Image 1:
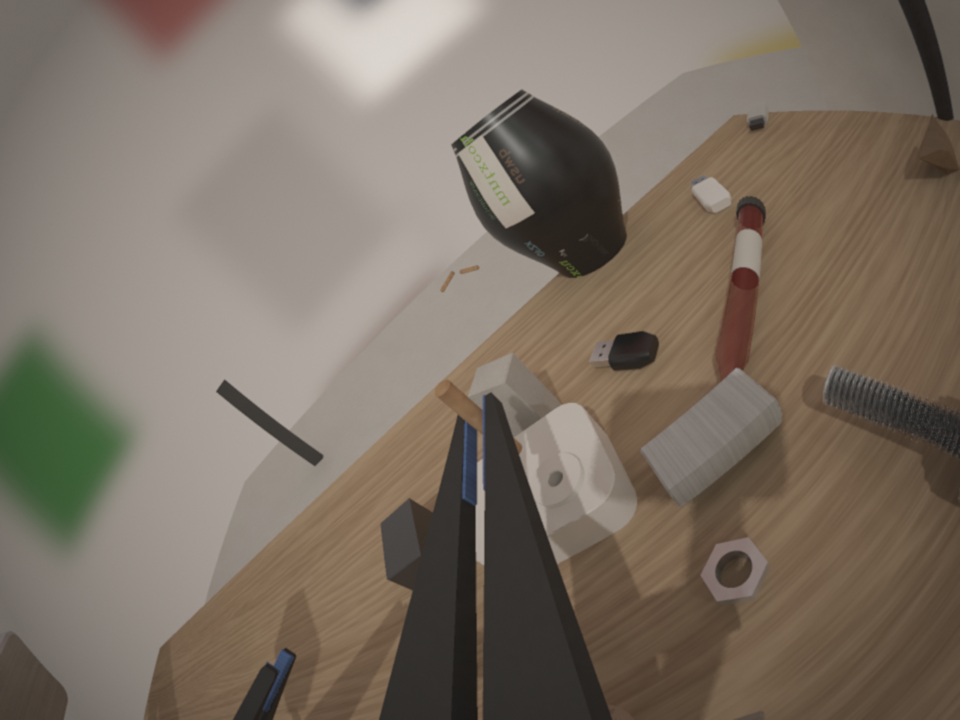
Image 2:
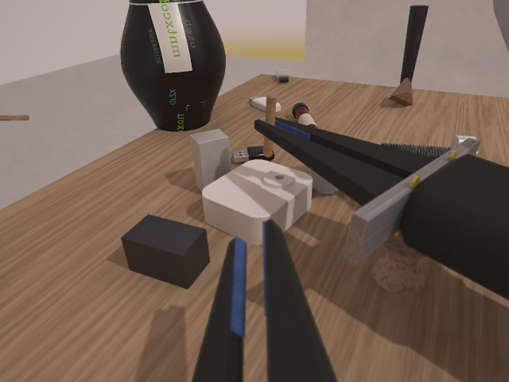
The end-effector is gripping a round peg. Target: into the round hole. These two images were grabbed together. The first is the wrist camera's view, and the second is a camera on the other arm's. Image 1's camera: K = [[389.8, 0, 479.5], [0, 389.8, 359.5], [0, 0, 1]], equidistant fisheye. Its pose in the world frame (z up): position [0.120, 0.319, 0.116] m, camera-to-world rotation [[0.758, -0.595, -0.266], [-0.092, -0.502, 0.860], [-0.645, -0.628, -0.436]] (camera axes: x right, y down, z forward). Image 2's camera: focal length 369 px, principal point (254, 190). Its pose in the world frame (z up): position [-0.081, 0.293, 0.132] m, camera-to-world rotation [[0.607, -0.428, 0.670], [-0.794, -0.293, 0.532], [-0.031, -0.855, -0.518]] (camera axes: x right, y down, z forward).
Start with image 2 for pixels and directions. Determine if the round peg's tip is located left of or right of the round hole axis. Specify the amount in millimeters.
7.0 mm left

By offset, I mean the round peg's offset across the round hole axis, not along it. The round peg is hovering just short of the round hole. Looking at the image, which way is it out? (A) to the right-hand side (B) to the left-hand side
B

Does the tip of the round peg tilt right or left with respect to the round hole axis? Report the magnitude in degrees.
4 degrees left

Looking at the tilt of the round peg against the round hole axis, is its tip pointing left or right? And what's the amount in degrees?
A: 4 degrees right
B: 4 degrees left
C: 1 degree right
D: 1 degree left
B
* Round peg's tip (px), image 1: (516, 451)
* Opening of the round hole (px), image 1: (554, 478)
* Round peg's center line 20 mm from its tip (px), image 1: (477, 418)
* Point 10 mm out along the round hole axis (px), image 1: (537, 464)
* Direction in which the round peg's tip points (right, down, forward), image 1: [0.61, 0.61, 0.50]
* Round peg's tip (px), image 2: (267, 155)
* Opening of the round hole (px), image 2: (279, 177)
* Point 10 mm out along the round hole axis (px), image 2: (279, 162)
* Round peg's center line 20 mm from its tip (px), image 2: (269, 123)
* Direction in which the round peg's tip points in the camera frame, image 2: [-0.04, 0.85, 0.53]
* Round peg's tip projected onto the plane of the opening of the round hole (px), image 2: (268, 177)
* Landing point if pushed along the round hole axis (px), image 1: (541, 472)

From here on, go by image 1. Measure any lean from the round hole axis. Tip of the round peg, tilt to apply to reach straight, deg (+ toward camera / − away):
4°
